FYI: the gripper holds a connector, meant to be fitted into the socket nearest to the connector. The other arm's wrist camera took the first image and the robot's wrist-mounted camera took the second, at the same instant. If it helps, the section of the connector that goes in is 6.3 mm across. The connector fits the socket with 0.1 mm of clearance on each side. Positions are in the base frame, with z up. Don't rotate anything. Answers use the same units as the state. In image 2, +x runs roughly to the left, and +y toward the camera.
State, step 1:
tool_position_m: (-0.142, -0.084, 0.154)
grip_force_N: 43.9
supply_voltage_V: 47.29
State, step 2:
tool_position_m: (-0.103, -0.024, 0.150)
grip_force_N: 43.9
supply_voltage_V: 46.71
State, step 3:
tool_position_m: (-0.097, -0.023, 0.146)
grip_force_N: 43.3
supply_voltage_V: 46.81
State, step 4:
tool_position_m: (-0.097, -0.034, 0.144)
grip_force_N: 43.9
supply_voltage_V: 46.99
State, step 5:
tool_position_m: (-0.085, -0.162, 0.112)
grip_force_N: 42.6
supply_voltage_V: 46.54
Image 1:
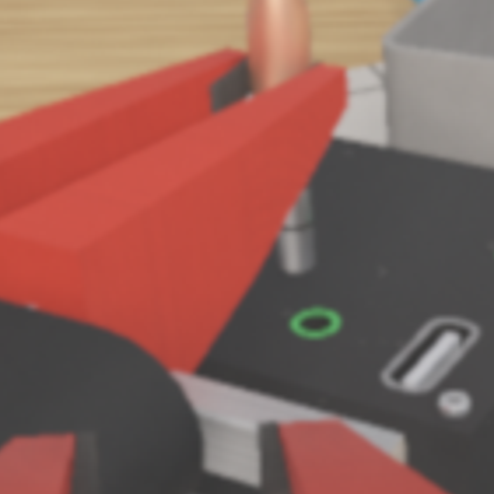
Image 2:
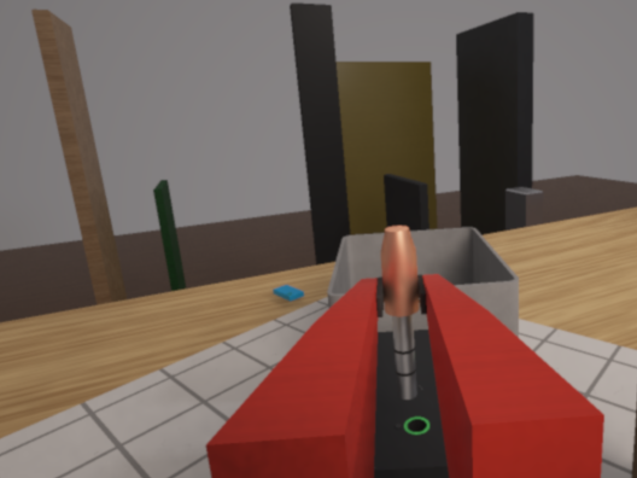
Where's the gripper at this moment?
(-0.085, -0.162, 0.112)
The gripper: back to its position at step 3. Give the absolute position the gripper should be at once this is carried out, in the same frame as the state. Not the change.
(-0.097, -0.023, 0.146)
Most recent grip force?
42.6 N
